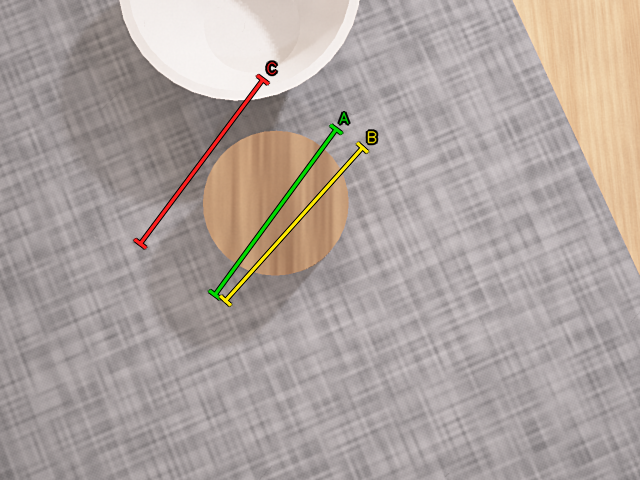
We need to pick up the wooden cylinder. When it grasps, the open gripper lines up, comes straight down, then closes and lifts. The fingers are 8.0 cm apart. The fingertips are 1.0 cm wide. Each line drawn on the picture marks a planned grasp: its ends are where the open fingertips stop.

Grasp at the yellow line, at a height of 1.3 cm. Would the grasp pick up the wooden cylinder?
Yes
